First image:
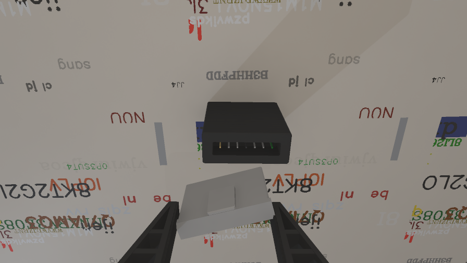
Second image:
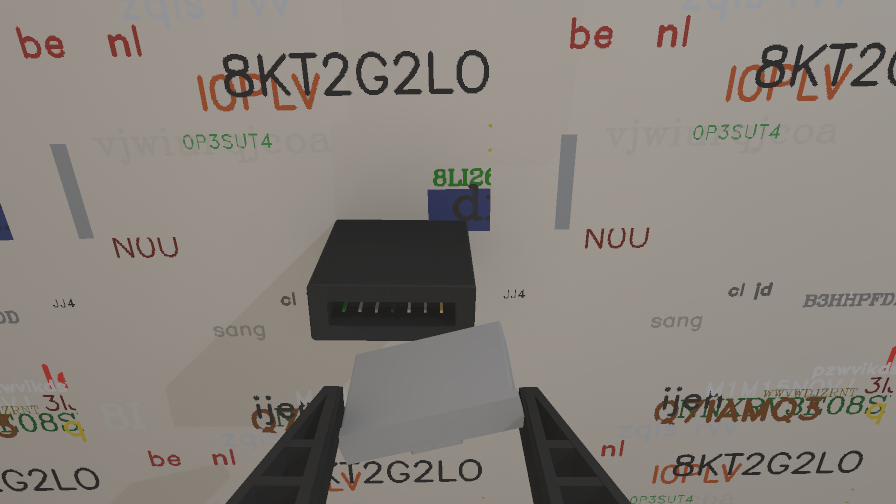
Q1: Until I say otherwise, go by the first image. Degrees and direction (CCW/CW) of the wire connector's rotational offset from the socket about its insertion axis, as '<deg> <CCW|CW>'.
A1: 16 CCW

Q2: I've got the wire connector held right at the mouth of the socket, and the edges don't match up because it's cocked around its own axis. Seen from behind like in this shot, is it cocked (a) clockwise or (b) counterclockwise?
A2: b

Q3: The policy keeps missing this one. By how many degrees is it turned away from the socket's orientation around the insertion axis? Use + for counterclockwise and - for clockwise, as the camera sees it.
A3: 16°

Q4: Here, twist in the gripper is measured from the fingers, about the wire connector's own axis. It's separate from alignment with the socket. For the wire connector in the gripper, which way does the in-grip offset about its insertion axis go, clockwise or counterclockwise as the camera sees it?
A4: counterclockwise

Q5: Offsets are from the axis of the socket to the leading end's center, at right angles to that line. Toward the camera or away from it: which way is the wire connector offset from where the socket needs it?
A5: Away

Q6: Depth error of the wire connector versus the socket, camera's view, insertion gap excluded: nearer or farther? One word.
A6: farther

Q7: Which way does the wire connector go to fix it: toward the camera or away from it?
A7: Toward the camera, 3.5 mm.

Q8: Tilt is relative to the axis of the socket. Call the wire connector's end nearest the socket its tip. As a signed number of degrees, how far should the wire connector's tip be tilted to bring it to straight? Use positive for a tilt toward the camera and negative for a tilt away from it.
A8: +2°

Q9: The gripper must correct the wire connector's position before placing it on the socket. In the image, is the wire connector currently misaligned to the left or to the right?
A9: To the left

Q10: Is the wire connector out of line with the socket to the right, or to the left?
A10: left

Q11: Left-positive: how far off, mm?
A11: 10.2 mm
